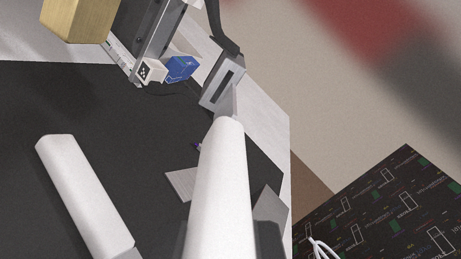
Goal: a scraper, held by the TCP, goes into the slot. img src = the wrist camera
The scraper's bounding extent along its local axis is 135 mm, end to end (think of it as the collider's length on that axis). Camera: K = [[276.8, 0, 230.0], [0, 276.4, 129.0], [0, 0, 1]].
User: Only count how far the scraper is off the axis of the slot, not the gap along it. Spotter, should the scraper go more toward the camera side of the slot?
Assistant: Yes

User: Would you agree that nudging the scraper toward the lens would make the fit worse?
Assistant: No

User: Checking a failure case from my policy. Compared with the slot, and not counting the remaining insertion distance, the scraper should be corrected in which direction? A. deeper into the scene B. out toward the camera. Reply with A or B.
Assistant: B

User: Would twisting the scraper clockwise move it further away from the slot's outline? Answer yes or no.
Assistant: No

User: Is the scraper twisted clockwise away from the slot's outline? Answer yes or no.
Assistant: No

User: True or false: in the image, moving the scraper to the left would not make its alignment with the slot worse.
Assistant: True

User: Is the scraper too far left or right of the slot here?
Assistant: right

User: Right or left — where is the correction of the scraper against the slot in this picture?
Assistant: Left

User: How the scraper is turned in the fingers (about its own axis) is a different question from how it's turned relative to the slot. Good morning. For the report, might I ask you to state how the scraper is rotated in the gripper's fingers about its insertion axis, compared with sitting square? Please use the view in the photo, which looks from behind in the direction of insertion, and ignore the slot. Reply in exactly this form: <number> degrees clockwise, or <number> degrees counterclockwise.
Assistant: 30 degrees clockwise

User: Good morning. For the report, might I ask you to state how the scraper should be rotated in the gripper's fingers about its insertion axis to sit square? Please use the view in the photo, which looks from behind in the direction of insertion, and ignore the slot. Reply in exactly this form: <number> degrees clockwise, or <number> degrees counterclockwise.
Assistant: 30 degrees counterclockwise

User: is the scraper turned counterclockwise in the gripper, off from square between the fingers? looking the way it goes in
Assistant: no
